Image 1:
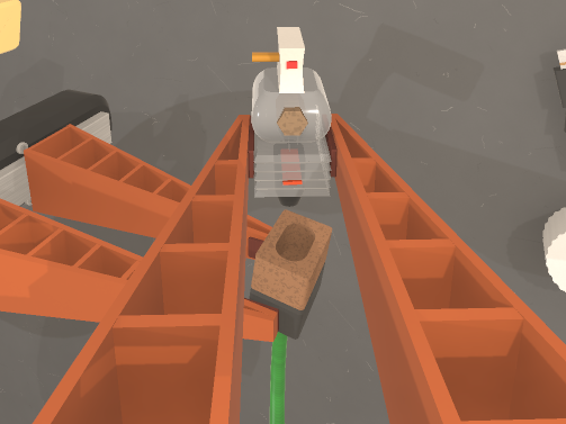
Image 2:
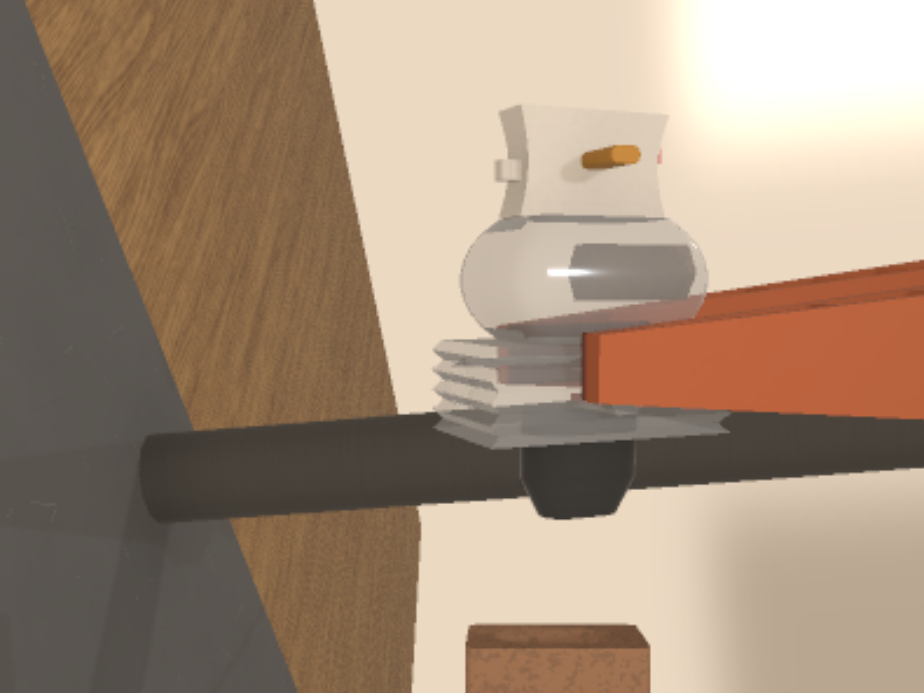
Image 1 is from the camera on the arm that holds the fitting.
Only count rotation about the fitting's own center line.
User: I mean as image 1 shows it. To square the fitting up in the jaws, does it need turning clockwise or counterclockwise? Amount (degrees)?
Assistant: 0°
